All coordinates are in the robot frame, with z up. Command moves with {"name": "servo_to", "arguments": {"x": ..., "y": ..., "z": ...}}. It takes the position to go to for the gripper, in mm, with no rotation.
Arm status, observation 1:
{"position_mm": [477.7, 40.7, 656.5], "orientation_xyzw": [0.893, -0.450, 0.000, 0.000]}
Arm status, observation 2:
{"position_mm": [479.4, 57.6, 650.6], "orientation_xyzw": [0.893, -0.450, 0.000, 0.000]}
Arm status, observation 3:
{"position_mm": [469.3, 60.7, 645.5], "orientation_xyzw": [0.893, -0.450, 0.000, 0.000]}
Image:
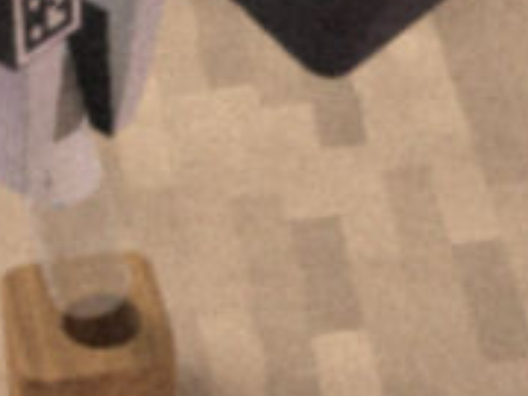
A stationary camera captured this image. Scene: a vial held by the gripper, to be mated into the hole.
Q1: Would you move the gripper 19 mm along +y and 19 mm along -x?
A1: {"name": "servo_to", "arguments": {"x": 450.3, "y": 79.7, "z": 645.5}}
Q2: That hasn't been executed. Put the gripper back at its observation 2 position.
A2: {"name": "servo_to", "arguments": {"x": 479.4, "y": 57.6, "z": 650.6}}
